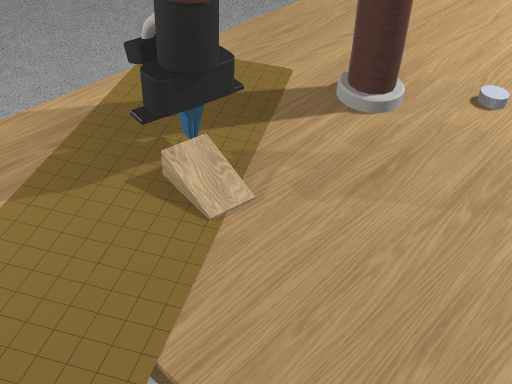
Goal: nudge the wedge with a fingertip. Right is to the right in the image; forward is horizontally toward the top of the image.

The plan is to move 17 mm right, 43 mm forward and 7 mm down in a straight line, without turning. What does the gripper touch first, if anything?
Nothing
